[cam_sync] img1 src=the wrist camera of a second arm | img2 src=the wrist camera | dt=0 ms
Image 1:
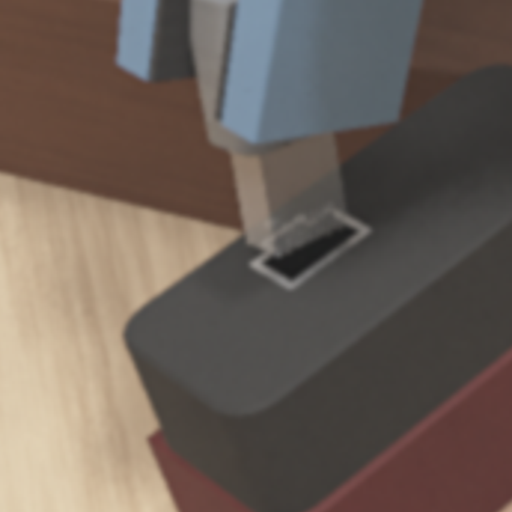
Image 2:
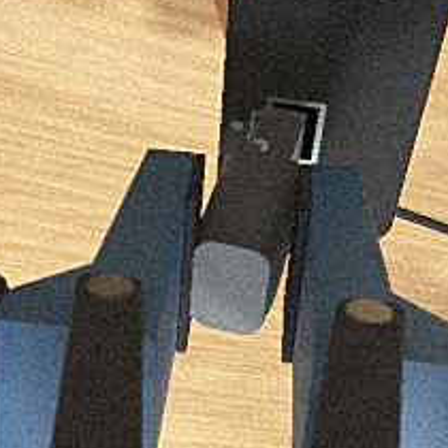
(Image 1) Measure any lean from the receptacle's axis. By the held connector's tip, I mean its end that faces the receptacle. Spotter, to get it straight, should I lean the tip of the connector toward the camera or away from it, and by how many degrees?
Away from the camera, 11°
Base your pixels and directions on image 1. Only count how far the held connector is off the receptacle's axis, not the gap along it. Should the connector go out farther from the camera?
No
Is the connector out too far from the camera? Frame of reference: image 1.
Yes
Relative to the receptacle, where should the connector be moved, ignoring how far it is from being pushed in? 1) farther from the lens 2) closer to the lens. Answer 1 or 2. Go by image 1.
2
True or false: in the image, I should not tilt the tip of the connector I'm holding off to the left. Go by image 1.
True
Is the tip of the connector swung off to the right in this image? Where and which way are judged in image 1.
No.
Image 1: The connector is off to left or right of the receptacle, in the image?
Left
